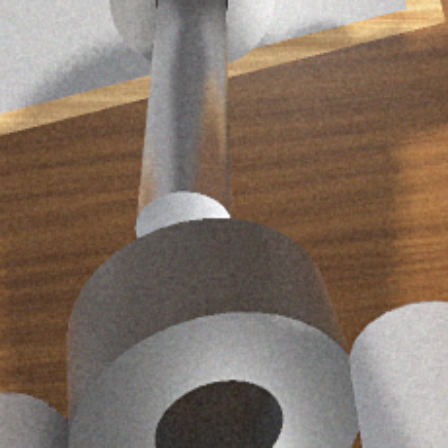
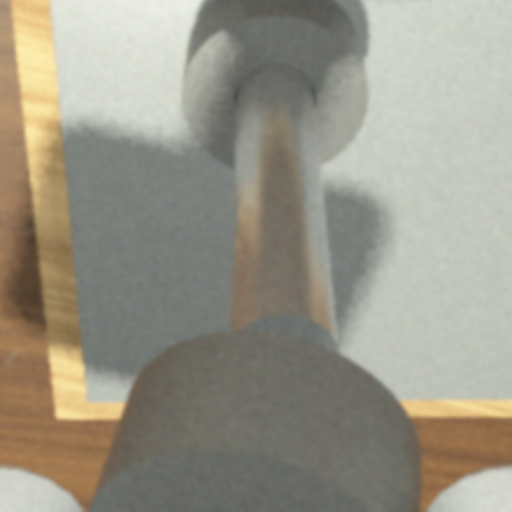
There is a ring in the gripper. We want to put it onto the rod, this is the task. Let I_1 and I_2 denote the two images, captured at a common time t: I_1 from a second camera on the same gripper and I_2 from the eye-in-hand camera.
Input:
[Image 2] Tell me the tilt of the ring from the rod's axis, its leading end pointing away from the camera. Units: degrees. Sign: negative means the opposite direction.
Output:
-1
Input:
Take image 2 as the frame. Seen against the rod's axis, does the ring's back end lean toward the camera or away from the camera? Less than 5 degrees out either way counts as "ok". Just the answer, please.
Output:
ok
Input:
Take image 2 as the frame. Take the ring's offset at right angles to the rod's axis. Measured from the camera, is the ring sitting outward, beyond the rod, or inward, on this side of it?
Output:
Inward
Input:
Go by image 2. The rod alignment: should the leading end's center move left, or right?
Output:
right
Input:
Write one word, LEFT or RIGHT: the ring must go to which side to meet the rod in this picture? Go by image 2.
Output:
RIGHT
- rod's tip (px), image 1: (184, 229)
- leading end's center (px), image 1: (199, 323)
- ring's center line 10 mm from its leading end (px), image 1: (216, 412)
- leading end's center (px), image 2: (270, 442)
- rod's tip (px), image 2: (283, 357)
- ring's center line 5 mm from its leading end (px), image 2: (260, 494)
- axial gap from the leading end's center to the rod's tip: 11 mm
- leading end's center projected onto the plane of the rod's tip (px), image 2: (269, 344)
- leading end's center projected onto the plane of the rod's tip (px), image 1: (200, 236)
